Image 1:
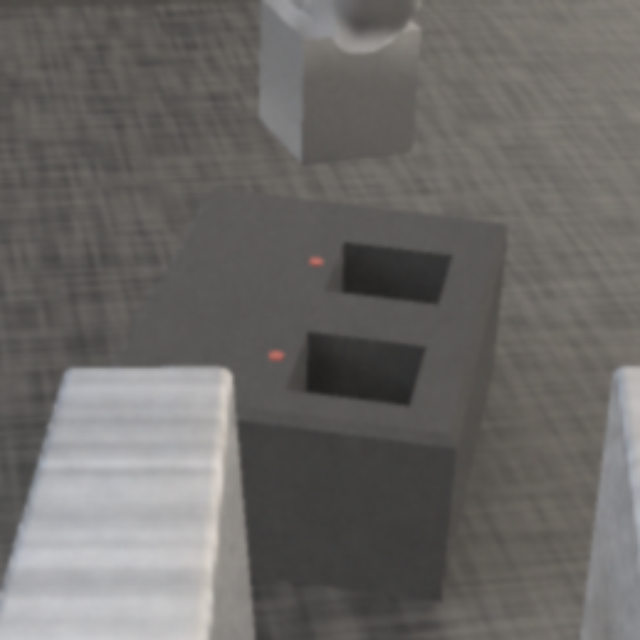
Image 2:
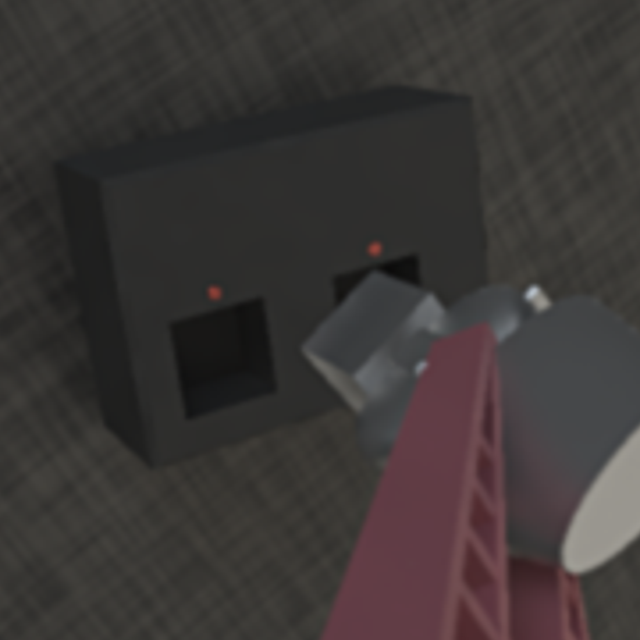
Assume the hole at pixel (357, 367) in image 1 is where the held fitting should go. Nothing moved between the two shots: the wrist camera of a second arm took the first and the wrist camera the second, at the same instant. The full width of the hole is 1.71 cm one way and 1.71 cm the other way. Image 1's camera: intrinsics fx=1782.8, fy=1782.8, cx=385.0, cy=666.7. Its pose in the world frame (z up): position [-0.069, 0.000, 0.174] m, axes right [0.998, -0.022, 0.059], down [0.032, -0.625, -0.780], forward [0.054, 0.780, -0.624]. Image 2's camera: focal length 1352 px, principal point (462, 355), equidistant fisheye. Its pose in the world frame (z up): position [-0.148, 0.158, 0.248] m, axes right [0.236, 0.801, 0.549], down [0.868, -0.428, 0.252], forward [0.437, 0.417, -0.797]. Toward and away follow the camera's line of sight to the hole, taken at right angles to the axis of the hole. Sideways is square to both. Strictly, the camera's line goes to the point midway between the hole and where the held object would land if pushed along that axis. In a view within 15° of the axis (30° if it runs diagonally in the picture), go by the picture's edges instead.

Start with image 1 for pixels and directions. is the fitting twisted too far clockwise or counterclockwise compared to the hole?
counterclockwise
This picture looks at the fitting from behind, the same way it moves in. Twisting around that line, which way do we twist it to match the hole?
Clockwise.
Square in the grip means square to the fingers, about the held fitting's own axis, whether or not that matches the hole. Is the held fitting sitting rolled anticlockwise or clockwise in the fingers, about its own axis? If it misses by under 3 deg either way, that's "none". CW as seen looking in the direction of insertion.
anticlockwise
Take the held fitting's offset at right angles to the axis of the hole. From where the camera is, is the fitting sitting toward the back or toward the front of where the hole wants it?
back
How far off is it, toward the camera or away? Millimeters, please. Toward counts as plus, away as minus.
-13 mm
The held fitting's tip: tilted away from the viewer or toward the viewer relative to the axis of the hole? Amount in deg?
0 deg
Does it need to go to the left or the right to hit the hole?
right
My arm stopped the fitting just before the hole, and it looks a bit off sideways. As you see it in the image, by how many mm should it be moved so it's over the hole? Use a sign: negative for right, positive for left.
-5 mm
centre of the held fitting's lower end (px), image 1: (334, 137)
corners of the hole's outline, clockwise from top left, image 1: (308, 331), (426, 346), (409, 406), (284, 390)
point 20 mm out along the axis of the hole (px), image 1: (364, 232)
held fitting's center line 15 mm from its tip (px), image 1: (339, 24)
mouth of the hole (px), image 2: (224, 358)
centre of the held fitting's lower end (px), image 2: (364, 343)
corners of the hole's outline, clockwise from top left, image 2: (168, 323), (263, 295), (278, 391), (186, 420)
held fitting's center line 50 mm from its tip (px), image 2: (572, 444)
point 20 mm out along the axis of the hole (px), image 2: (277, 391)
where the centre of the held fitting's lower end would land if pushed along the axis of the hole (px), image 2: (283, 302)
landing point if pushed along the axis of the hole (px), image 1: (327, 322)
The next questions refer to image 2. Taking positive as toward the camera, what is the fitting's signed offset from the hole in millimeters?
-5 mm
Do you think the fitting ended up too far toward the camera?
No
